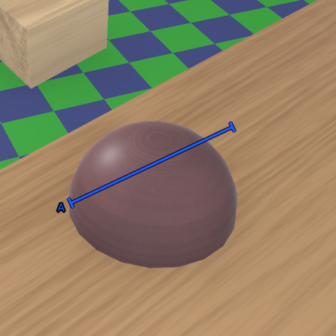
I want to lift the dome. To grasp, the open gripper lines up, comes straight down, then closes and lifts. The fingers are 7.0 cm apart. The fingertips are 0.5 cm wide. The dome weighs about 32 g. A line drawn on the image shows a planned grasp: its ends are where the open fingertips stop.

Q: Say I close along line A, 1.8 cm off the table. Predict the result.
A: It slips out of the fingers as they lift.
